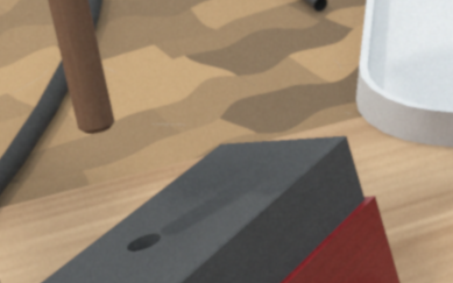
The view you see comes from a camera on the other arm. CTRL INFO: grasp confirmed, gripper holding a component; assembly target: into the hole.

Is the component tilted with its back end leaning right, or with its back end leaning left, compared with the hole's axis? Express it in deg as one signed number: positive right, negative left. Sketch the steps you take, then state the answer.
Tip at (97, 129)
20 mm back along its center line: (75, 33)
If it were straight, that would be at (60, 37)
The difference has a component of 15.6 px right
At about 5.05 px/mm, that's 15.6 / 5.05 = 3.1 mm
Its back end leans asin(3.1 / 20) = 9° that way, so its tip points left
So: 9
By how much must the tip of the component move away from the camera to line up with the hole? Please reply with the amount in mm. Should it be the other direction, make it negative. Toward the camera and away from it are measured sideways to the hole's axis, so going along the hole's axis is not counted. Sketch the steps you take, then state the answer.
Tip at (97, 129), hole at (143, 242)
Gap along the axis ≈ 28.6 mm
Pushed straight in, it lands at (145, 249)
Its miss has a component of 7.5 px closer to the camera
Scale that way ≈ 1.63 px/mm
Offset = 7.5 / 1.63 = 4.6 mm
So: 4.6
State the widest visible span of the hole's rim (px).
36
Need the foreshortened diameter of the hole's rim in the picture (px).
13
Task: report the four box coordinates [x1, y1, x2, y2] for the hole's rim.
[126, 233, 160, 251]
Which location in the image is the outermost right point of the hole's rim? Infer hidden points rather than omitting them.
(160, 235)
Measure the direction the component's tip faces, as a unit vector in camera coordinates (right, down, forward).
[0.14, 0.89, 0.43]
